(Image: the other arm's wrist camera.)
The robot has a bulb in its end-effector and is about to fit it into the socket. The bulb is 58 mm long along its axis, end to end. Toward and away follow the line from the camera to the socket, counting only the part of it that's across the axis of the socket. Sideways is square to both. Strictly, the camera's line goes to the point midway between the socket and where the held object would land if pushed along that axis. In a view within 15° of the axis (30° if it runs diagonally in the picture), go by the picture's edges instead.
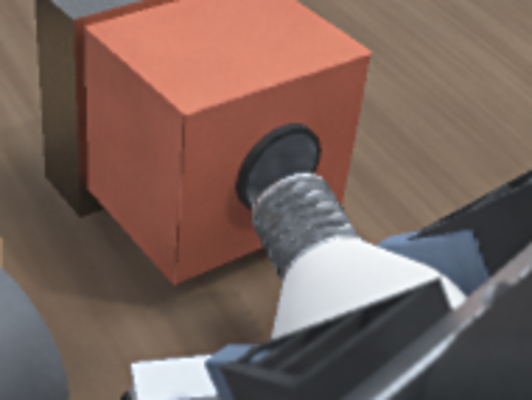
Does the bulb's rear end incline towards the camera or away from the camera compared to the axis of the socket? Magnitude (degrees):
towards, 3°

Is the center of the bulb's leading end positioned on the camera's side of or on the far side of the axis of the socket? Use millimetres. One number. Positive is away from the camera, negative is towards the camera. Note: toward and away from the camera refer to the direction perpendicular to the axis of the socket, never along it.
-3

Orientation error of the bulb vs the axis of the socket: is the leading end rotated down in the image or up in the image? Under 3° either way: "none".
up

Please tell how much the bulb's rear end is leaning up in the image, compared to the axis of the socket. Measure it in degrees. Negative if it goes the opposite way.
-15
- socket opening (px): (282, 171)
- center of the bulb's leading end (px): (289, 203)
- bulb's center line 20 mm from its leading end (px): (333, 283)
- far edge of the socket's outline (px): (300, 188)
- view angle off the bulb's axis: 54°
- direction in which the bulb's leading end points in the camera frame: [-0.25, -0.75, 0.61]
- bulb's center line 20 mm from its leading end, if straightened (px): (357, 266)
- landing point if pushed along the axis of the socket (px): (263, 179)
